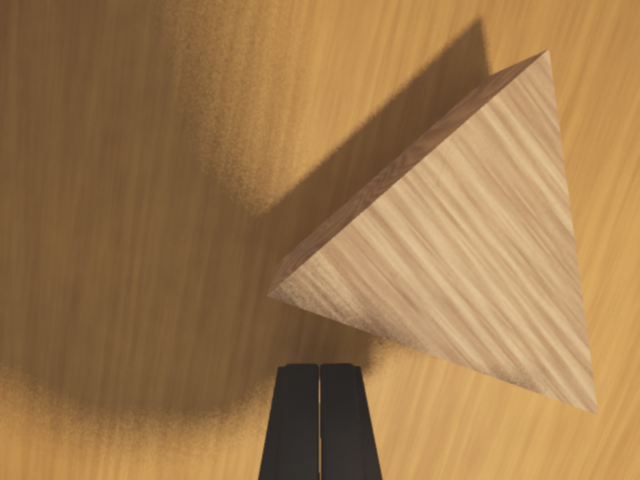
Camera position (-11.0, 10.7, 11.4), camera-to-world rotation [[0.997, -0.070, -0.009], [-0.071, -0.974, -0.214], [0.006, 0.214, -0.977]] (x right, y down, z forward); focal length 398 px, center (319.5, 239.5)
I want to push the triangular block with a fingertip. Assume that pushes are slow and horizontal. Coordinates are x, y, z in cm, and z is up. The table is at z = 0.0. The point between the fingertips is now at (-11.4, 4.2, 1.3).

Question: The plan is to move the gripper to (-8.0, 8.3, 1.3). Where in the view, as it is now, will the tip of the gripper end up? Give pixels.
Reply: (438, 239)

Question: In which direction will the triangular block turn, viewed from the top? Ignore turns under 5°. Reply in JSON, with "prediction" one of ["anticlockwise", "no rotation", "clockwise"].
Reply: {"prediction": "clockwise"}
